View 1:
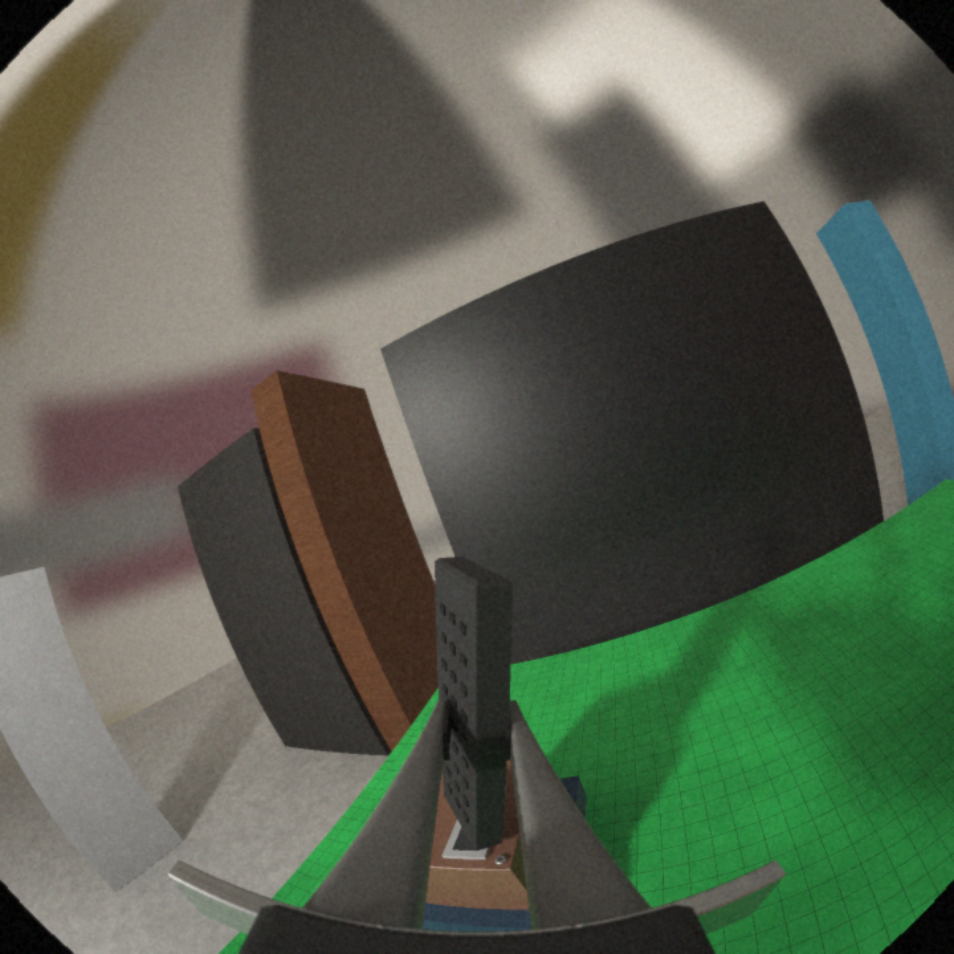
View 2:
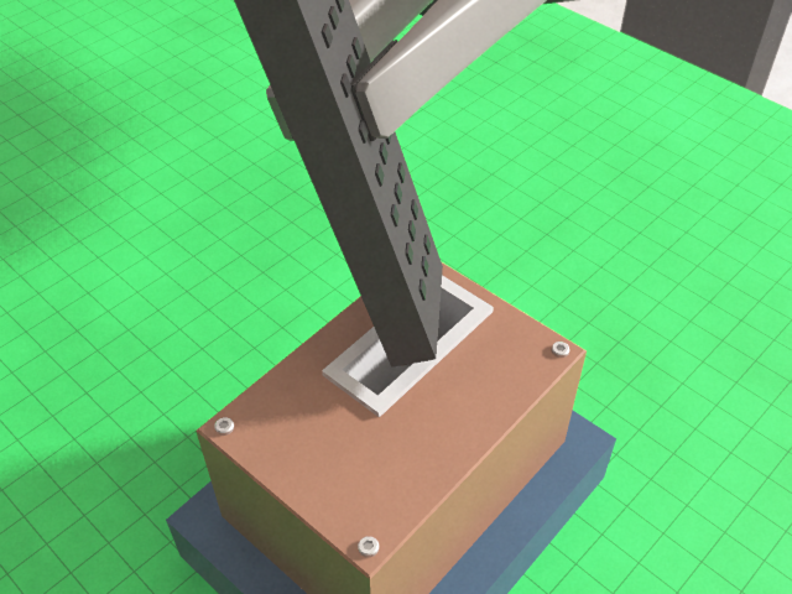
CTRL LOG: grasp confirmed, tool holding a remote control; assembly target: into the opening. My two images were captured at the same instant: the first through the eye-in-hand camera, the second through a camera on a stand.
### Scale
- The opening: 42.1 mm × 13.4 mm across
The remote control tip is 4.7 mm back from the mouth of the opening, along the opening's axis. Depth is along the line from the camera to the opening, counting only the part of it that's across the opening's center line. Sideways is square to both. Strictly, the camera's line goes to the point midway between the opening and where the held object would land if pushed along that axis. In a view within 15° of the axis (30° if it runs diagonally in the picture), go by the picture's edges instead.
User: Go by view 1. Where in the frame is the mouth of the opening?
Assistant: (476, 819)
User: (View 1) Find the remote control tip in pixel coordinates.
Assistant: (471, 820)
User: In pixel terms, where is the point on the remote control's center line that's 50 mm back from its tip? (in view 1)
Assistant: (470, 749)
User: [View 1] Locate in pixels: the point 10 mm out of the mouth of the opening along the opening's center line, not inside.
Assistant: (469, 807)
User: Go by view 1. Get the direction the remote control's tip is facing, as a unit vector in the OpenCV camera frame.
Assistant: [0.00, 1.00, 0.00]
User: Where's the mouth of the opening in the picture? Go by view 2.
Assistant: (410, 337)
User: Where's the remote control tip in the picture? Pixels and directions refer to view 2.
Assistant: (419, 317)
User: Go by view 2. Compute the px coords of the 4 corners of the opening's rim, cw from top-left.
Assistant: (342, 369), (439, 285), (474, 307), (377, 395)
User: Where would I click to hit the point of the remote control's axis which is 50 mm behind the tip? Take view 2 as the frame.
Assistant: (362, 169)
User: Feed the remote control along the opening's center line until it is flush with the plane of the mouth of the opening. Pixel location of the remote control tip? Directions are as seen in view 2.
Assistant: (419, 328)
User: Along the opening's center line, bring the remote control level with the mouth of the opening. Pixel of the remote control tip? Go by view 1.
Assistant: (474, 825)
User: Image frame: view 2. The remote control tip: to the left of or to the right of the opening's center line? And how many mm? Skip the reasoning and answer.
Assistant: right, 2.7 mm
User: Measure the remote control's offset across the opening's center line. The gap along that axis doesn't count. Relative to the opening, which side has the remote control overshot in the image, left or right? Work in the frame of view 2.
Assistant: Right
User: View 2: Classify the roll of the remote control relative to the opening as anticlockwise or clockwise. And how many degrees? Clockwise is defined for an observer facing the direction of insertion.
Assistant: anticlockwise, 38.3 degrees
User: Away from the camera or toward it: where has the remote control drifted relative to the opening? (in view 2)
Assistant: Away from it
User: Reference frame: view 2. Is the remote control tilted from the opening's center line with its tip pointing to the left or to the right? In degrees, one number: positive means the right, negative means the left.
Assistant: 17.8
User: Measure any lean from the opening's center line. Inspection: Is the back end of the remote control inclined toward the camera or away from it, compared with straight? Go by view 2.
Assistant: The back end is inclined 10.5° away from the camera.
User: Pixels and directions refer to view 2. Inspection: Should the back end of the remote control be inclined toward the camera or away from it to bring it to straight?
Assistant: The back end should be inclined 10.5° toward the camera.
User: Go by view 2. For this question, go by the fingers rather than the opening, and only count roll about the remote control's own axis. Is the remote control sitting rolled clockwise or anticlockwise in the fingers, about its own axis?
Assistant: anticlockwise
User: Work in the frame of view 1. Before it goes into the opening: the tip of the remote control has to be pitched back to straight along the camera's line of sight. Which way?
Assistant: Toward the lens
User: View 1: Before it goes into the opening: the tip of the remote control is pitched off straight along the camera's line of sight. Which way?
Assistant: Away from the lens
